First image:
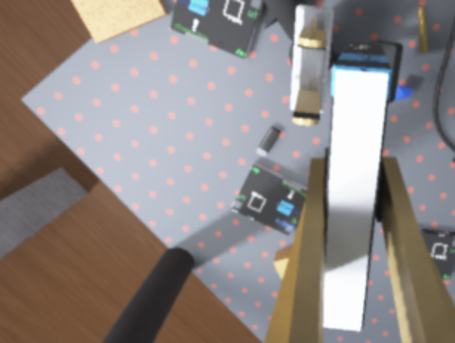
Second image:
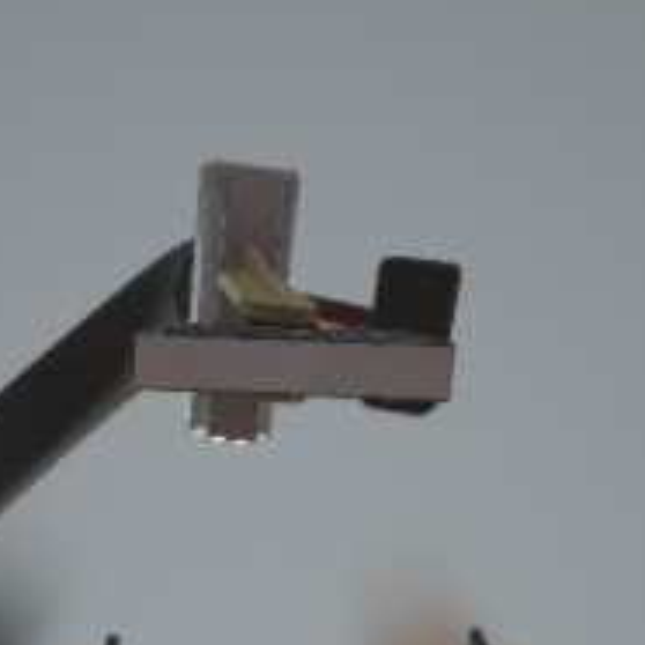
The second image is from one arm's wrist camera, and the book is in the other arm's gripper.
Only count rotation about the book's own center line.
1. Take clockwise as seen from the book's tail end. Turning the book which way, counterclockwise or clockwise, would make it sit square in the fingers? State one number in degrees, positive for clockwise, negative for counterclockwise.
-4
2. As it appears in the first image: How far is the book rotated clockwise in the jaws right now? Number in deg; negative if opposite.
4
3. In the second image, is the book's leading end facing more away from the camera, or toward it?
Toward
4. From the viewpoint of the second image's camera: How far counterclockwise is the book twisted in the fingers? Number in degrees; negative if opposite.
4
